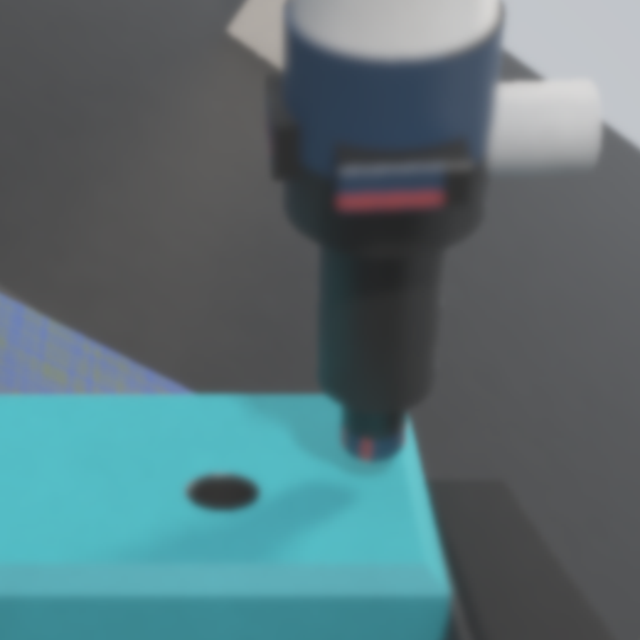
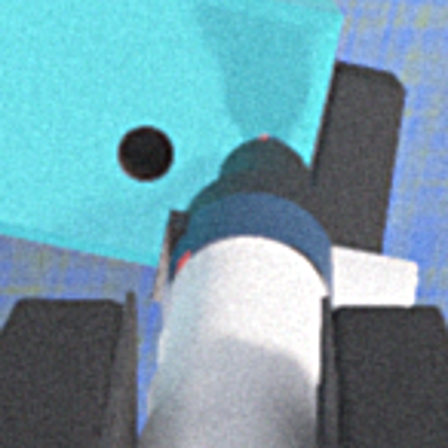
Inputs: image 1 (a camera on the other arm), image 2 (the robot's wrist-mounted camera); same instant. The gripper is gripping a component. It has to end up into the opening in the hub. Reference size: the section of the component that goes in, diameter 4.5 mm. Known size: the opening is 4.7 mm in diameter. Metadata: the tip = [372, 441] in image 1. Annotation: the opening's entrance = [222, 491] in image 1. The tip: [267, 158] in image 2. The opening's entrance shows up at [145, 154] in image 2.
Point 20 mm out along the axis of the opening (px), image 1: [224, 215]
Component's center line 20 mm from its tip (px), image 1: [384, 189]
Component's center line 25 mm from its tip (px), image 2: [252, 274]
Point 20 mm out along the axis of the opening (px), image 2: [137, 198]
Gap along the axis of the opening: 2.6 mm
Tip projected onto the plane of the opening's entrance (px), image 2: [266, 153]
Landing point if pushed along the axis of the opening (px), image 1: [370, 474]
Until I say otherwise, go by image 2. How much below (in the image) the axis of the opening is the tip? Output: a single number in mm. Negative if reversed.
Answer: -0.1
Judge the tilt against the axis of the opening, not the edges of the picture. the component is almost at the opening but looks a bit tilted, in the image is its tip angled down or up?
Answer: its tip is angled up.
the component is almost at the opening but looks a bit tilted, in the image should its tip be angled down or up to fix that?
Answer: its tip should be angled down.
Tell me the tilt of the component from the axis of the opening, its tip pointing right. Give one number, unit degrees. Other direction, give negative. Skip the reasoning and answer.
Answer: 4
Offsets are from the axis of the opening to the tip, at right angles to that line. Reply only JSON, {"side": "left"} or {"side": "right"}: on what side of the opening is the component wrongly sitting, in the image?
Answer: {"side": "right"}
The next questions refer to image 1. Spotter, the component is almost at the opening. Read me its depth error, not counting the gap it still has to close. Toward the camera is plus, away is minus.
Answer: -3.0 mm
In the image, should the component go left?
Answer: Yes
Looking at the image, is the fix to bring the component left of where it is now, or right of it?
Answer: The fix is to bring it left.
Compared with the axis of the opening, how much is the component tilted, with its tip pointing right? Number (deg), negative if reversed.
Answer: 1
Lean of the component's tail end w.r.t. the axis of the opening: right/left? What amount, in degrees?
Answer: 1° left
